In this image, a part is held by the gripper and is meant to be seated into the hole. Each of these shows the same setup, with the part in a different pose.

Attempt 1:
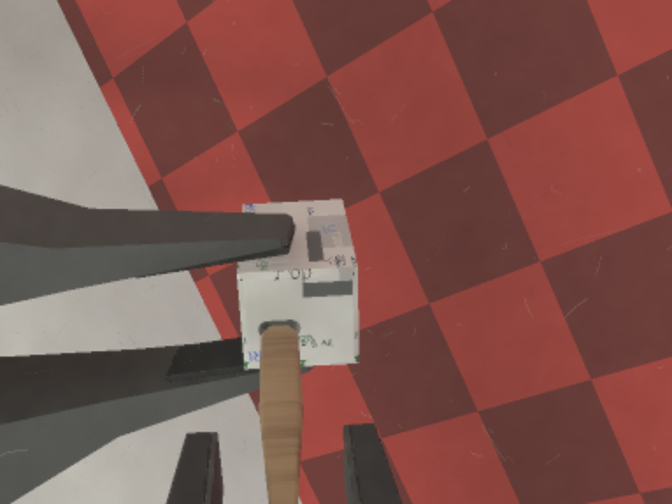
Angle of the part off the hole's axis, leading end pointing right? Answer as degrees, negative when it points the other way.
0

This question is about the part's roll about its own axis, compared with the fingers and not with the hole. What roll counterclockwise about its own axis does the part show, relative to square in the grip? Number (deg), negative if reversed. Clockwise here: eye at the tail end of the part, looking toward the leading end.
0

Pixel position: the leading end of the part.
(279, 329)

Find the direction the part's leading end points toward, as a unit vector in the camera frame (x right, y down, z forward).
[-0.01, -0.48, 0.88]

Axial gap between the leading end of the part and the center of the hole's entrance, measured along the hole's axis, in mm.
0.2 mm

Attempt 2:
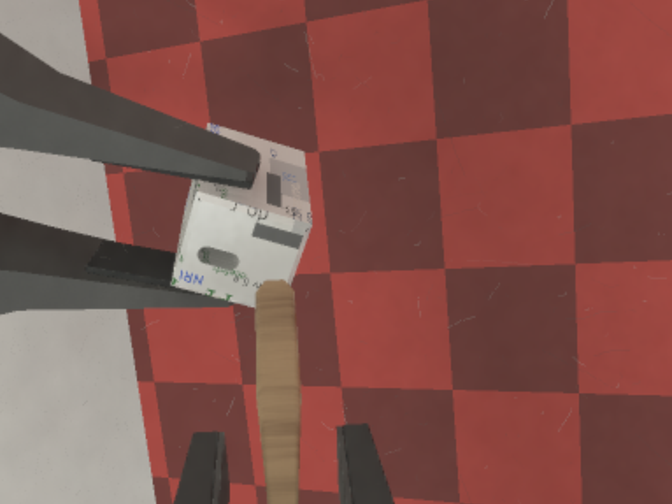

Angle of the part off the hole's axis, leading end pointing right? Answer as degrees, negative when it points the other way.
-1

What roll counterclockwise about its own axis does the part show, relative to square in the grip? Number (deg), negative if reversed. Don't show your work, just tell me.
0

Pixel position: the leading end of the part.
(274, 283)

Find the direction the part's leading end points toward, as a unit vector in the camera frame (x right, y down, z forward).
[-0.03, -0.67, 0.74]

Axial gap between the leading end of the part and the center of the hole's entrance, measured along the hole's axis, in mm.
10.5 mm
